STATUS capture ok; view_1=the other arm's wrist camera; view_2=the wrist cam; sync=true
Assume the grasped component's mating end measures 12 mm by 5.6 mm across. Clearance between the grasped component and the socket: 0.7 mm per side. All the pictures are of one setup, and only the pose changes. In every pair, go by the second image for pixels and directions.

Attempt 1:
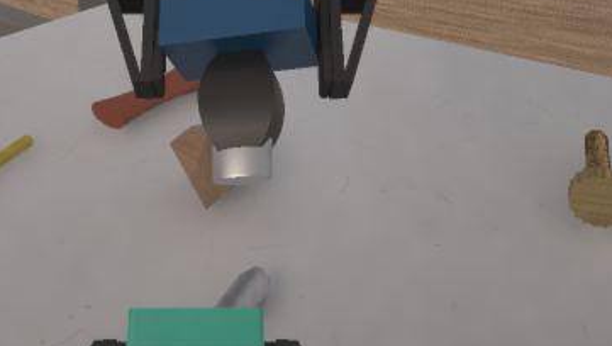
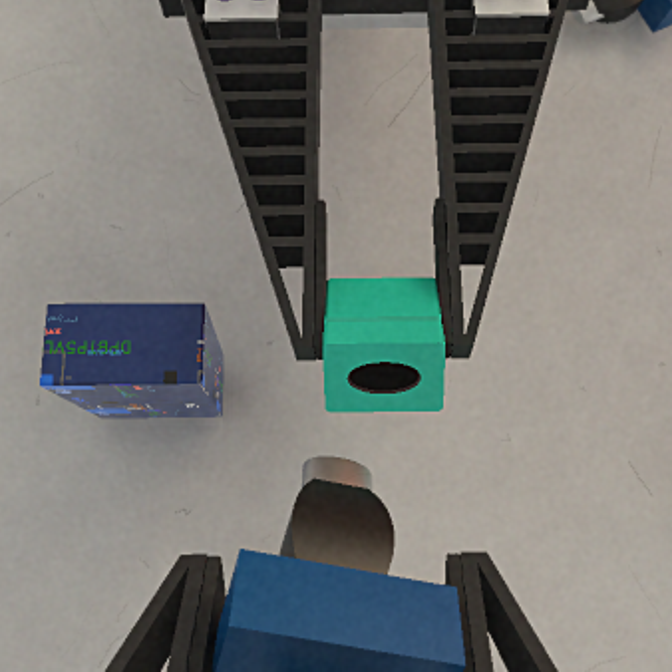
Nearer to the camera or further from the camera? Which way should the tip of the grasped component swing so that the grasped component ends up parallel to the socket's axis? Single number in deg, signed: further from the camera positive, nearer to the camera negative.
0
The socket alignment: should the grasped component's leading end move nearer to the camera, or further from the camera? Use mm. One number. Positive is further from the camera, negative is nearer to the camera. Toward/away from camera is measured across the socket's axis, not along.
1.1
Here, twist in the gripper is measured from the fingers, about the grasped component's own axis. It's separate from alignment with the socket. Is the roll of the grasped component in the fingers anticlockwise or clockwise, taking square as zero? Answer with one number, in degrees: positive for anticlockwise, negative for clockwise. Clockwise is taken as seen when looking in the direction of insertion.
-15
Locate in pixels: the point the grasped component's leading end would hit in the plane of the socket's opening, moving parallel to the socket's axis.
[340, 374]

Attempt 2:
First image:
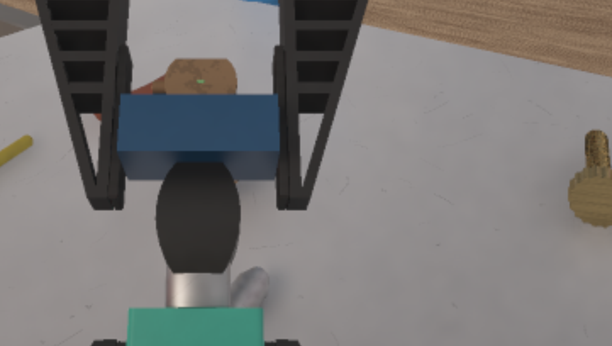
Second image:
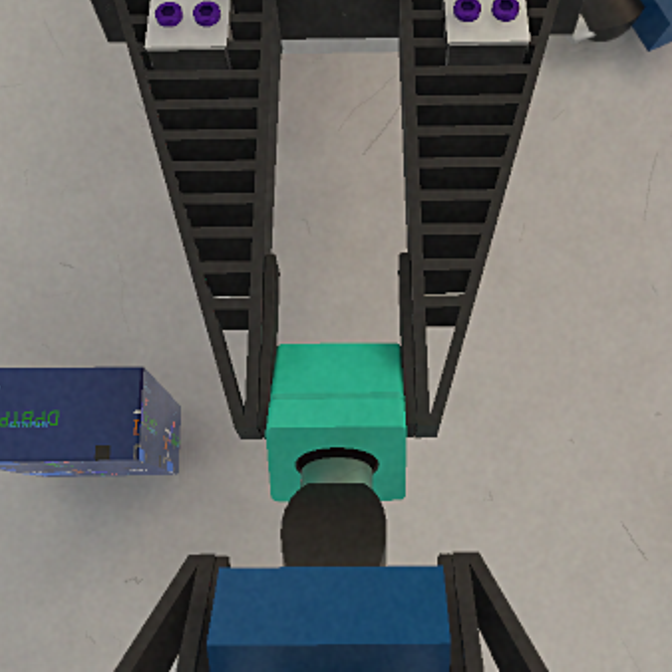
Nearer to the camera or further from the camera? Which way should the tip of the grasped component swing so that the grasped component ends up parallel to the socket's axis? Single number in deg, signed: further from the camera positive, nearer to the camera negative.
0
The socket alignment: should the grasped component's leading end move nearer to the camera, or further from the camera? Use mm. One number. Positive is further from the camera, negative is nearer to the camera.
0.0
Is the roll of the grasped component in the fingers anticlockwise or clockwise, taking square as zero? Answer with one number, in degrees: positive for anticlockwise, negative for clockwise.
0
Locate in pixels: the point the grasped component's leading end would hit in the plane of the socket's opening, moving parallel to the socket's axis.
[337, 464]

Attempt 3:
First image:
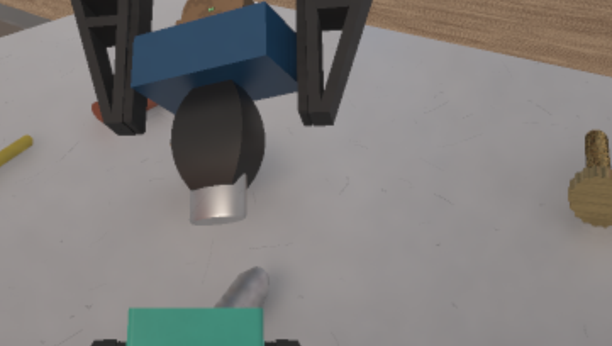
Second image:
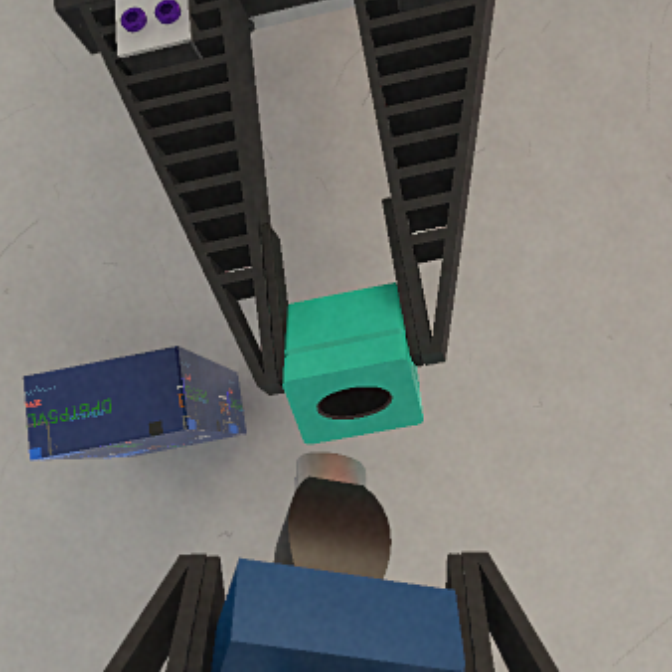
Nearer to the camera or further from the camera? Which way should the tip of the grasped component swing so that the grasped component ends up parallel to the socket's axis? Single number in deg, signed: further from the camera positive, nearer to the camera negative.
0
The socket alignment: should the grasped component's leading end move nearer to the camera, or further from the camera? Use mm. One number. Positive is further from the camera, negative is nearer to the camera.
2.4
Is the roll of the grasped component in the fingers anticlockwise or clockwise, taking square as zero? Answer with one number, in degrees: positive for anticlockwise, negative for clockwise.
-16
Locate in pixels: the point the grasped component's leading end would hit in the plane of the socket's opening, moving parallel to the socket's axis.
[330, 394]
